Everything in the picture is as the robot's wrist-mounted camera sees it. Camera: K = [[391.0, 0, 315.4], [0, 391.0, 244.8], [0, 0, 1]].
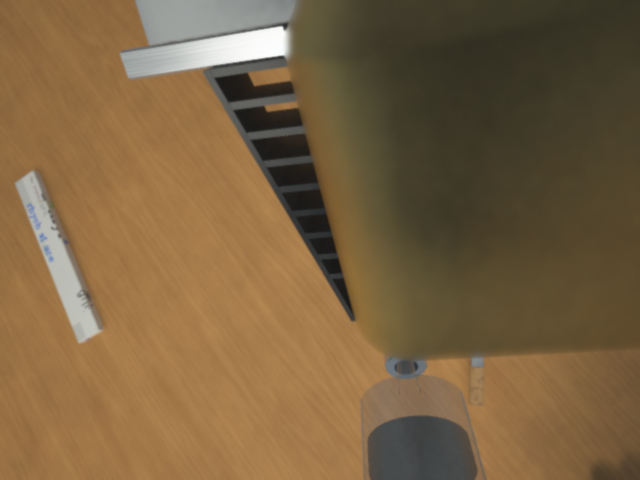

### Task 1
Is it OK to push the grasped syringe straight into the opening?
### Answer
No. Move the grasped syringe 3.8 mm away from the camera. Then guide it straight in.
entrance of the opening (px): (406,367)
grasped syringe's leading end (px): (404,362)
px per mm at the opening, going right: 4.1
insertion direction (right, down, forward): [0.05, -0.59, 0.80]
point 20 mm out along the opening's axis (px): (418,447)
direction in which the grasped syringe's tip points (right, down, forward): [0.05, -0.59, 0.80]
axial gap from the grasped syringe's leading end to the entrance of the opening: 1.2 mm
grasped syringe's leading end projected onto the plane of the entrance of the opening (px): (404,358)
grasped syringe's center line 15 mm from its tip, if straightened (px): (413,421)
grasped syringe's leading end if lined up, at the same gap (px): (406,371)
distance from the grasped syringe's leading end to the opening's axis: 3.8 mm
